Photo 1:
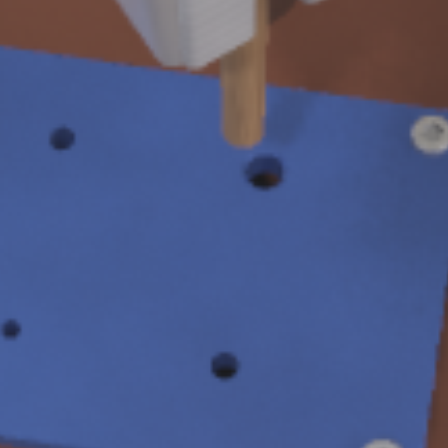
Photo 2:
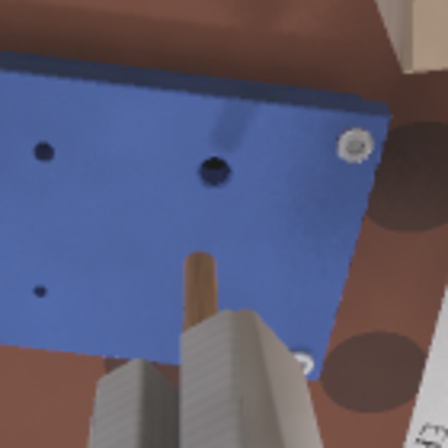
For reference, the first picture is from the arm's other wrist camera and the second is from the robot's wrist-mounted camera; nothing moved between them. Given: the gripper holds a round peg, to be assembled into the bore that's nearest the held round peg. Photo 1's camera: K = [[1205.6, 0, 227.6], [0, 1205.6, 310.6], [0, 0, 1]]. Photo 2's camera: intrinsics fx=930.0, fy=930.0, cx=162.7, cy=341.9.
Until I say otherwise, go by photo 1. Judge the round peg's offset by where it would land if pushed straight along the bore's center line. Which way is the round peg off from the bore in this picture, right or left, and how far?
Left, 3 mm
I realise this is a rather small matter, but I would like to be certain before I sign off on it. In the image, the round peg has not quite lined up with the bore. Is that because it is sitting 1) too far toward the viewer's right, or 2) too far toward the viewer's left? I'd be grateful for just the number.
2
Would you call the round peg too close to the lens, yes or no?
Yes
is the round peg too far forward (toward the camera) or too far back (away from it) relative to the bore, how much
too far forward, 5 mm
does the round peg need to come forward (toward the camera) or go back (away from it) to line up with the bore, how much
back, 5 mm
